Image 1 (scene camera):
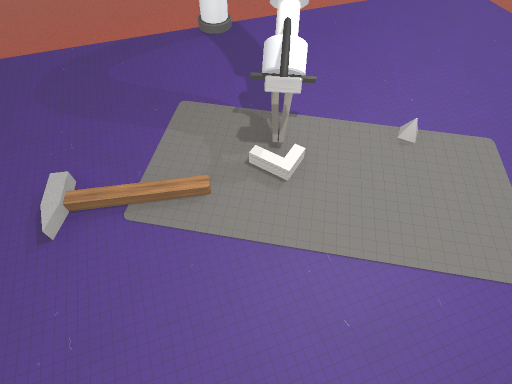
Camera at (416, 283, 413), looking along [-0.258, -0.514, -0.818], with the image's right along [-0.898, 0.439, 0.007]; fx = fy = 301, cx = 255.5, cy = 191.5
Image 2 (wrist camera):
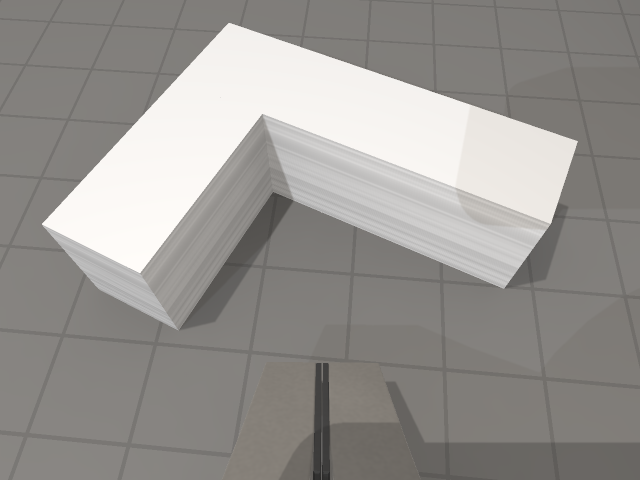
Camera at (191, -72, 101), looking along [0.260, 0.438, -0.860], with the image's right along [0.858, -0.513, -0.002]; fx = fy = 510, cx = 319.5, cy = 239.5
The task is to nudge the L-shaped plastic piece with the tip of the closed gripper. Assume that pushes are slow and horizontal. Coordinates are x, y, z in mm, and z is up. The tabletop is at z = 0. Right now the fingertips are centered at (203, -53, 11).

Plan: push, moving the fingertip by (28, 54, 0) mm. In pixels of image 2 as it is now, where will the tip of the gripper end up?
(303, 129)

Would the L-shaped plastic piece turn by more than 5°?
Yes.
